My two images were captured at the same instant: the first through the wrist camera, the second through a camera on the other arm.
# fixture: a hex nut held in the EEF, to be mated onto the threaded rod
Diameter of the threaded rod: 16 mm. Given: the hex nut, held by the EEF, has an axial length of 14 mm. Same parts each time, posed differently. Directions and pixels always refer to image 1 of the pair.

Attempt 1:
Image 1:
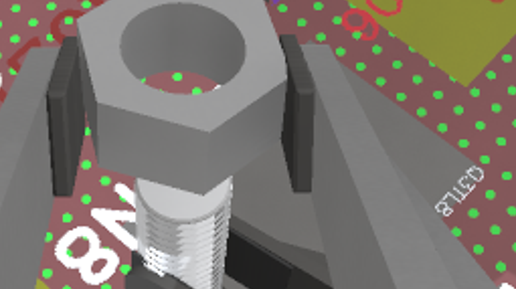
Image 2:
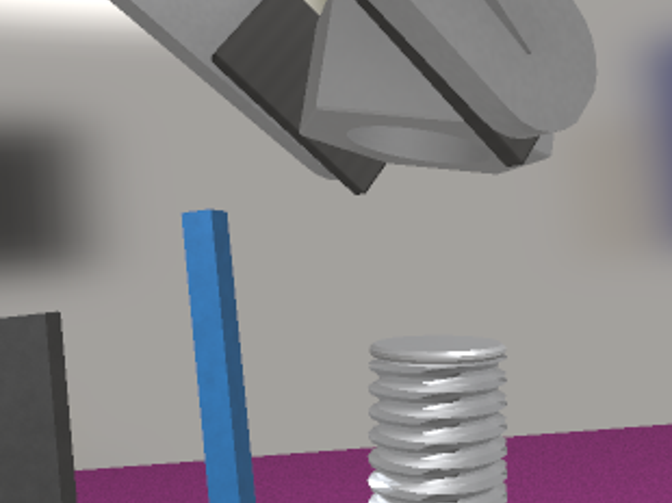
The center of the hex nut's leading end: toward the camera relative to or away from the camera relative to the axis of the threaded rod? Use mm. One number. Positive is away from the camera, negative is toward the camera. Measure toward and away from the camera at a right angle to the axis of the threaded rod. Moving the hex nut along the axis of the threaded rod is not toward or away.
-1.9
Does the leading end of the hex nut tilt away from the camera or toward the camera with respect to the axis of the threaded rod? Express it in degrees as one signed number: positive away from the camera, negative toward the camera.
-9
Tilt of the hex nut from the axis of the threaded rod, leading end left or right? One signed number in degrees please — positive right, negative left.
-2
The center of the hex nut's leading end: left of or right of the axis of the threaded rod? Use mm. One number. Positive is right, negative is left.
-0.8
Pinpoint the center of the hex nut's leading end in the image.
(178, 114)
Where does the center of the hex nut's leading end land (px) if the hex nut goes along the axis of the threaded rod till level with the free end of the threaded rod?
(177, 189)

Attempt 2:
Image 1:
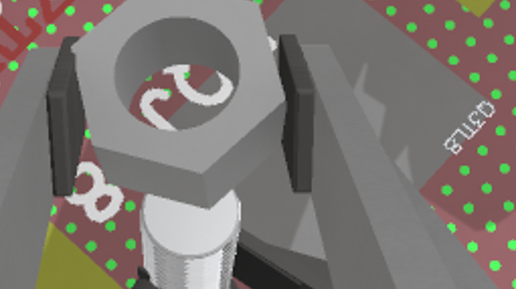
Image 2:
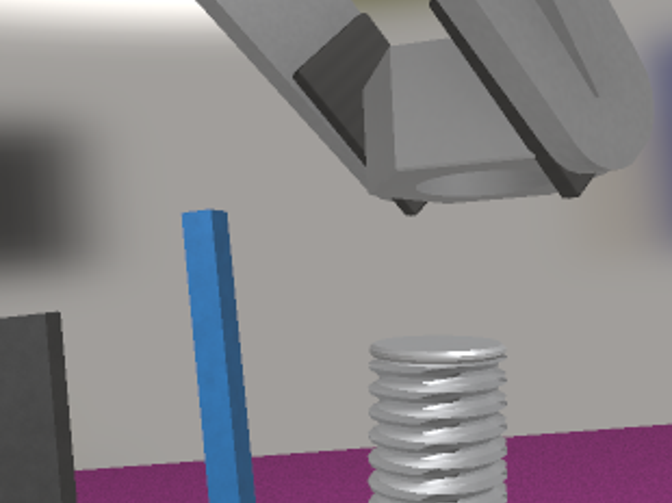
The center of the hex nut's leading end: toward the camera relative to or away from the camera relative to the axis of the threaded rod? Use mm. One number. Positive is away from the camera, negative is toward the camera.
7.5
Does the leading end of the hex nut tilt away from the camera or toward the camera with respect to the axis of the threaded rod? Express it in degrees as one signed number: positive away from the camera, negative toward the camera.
0
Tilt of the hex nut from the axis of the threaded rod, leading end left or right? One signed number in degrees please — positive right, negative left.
6
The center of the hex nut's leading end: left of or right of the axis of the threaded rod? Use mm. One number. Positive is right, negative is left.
-1.2
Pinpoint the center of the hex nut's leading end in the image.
(185, 116)
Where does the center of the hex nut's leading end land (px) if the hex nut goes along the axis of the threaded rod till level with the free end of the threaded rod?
(184, 165)
